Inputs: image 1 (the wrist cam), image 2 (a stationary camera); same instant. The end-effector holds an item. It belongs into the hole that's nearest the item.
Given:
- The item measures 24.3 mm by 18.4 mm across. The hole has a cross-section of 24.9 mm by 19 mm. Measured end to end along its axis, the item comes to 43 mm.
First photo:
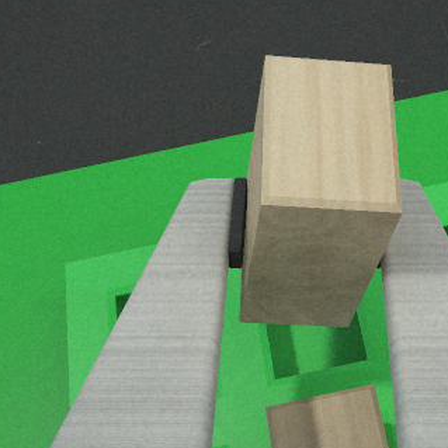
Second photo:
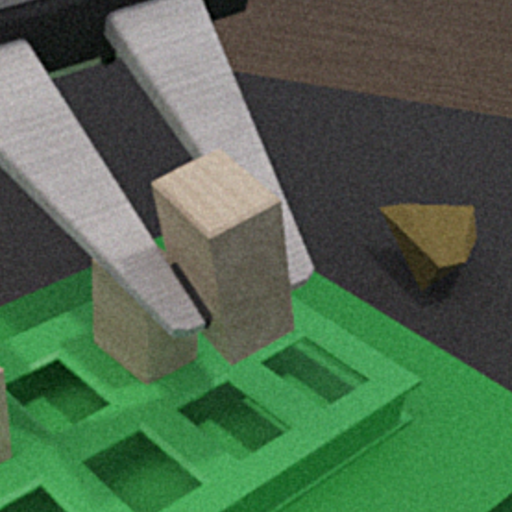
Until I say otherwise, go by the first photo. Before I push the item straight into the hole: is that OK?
No. Swing the item's rear end 14° left, pivoting on its tip. Twist it 10° counterclockwise, as seen from its rear end. Move the item 1.8 mm to the far side. Then guide it straight in.
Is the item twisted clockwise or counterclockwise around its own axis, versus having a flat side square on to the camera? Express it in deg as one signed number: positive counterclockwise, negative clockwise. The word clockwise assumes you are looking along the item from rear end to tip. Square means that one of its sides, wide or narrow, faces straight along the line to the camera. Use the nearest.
+14
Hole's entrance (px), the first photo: (309,309)
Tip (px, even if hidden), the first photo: (293,260)
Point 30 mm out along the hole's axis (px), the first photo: (292,252)
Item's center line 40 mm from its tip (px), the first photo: (328,137)
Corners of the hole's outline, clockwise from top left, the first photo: (255,264), (342,245), (367,358), (274,378)
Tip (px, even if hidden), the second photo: (236,321)
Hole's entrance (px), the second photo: (233,416)
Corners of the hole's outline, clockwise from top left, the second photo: (175,406), (227,377), (292,426), (239,459)
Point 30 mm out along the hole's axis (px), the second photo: (241,326)
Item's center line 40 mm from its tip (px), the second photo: (215,198)
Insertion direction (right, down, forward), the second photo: [-0.02, 0.81, 0.59]
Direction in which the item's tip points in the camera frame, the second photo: [0.16, 0.69, 0.70]
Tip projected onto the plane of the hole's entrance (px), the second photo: (228,412)
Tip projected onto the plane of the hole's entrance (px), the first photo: (311,317)
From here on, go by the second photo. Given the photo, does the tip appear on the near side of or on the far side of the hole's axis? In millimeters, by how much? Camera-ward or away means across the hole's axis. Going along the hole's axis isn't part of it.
Far side, 1.2 mm
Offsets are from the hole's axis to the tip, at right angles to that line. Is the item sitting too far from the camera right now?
Yes
